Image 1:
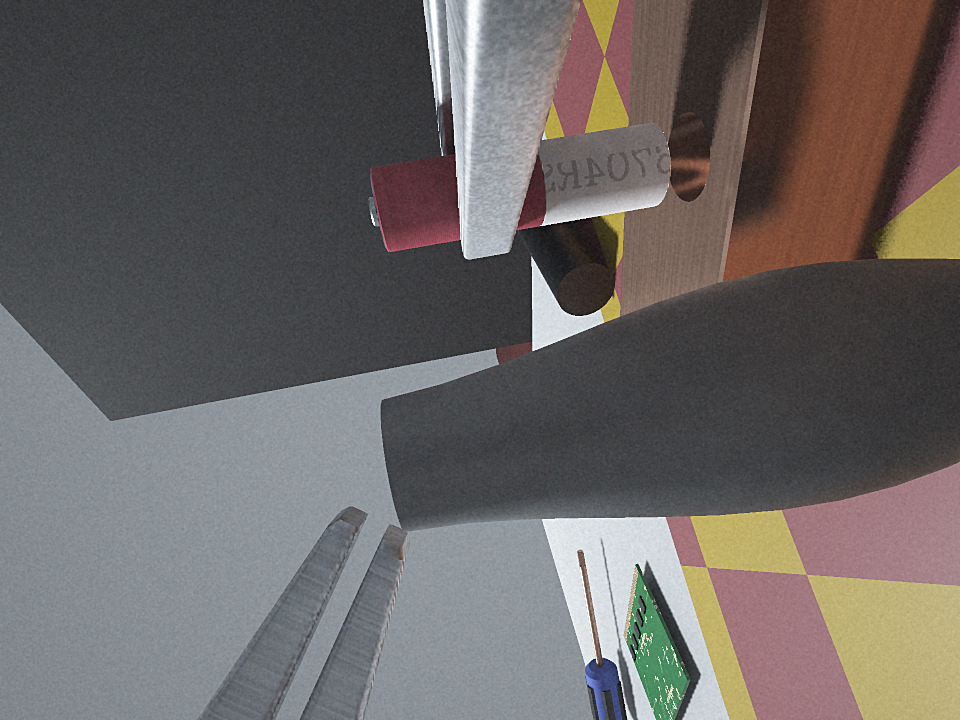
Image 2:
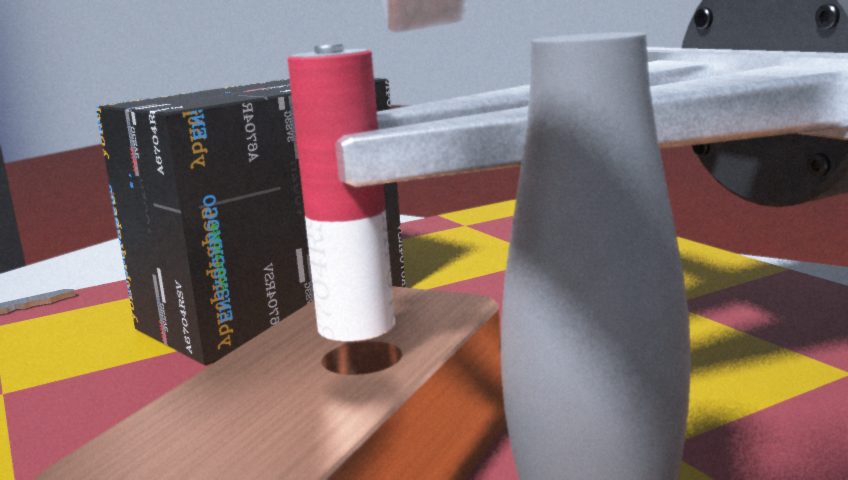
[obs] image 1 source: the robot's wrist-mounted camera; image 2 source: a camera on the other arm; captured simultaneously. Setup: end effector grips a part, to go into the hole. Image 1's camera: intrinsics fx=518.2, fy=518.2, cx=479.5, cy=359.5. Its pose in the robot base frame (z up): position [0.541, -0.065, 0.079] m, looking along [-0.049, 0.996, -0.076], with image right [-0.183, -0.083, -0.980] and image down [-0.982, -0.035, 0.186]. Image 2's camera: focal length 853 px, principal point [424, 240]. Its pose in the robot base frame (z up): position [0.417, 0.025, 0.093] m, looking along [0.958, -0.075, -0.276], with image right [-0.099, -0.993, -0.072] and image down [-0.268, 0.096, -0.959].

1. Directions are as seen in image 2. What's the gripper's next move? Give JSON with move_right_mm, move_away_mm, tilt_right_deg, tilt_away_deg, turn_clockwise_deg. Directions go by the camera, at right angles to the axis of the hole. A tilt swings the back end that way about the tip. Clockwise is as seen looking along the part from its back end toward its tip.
{"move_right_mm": 0.4, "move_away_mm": 0.2, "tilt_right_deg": 0, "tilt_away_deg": 0, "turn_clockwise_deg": 0}
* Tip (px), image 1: [653, 165]
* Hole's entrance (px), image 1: [686, 158]
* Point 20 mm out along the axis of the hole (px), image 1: [580, 175]
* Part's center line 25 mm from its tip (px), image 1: [518, 187]
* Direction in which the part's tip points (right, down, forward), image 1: [0.98, -0.19, 0.08]
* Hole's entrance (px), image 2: [362, 357]
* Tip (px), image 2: [356, 327]
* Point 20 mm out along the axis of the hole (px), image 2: [351, 255]
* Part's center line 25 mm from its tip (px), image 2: [343, 196]
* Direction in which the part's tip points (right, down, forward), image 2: [0.07, 0.96, 0.28]
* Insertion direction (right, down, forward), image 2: [0.07, 0.96, 0.28]
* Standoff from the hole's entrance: 6.2 mm
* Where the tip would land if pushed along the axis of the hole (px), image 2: [359, 357]
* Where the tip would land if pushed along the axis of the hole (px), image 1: [685, 160]
